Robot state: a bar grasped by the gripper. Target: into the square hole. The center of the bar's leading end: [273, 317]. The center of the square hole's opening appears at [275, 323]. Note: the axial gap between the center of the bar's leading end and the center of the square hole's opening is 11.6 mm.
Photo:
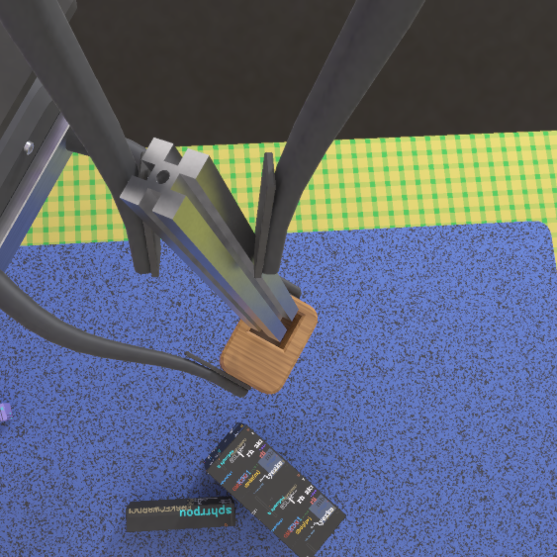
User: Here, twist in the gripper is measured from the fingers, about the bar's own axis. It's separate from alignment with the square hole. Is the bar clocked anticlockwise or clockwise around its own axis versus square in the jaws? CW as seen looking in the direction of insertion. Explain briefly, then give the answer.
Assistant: Across its tip, its midline runs from [263, 334] to [282, 301]
Square in the fingers, that would run from [273, 335] to [272, 300]
So it's rolled about 31° clockwise
So: Clockwise

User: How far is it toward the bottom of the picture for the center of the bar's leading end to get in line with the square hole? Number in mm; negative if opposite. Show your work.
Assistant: Tip at [273, 317], square hole at [275, 323]
Gap along the axis ≈ 11.6 mm
Pushed straight in, it lands at [269, 320]
Its miss has a component of 2.6 px toward the top of the picture
Scale that way ≈ 2.35 px/mm
Offset = 2.6 / 2.35 = 1.1 mm
So: 1.1

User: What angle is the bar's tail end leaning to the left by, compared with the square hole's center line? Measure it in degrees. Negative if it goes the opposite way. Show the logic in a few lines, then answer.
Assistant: Tip at [273, 317]
50 mm back along its center line: [234, 269]
If it were straight, that would be at [297, 300]
The difference has a component of 60.4 px to the left
At about 3.35 px/mm, that's 60.4 / 3.35 = 18.0 mm
Its tail end leans asin(18.0 / 50) = 21° that way, so its tip points to the right
So: 21

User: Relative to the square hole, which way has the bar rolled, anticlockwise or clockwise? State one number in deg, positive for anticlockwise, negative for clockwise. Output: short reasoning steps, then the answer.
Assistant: Across its tip, its midline runs from [263, 334] to [282, 301]
Matched to the square hole, that would run from [264, 334] to [282, 301]
So it's rolled about 1° clockwise
So: -1

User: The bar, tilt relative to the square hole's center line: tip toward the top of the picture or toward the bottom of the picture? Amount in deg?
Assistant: Down, 12°

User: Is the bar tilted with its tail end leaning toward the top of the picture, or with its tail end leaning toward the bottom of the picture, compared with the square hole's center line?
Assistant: Up

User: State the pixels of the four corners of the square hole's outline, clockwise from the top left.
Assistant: [268, 296], [302, 315], [283, 349], [249, 330]

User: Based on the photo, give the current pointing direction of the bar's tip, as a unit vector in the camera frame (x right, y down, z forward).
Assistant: [0.36, 0.23, 0.90]
